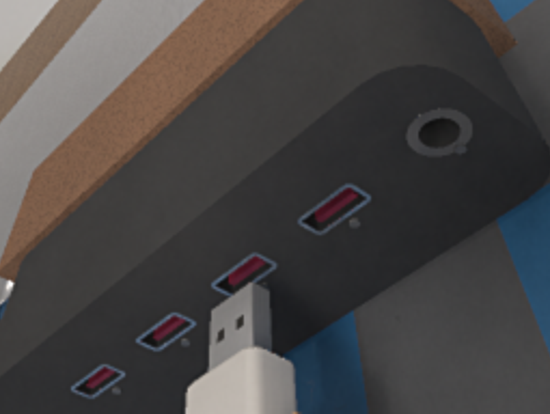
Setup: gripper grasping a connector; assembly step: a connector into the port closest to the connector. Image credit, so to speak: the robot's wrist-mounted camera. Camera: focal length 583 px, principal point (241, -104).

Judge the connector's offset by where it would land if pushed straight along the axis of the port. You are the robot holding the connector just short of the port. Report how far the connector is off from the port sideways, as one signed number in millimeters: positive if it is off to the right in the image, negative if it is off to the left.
-1 mm
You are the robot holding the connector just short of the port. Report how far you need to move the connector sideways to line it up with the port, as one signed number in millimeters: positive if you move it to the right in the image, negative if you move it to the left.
+1 mm
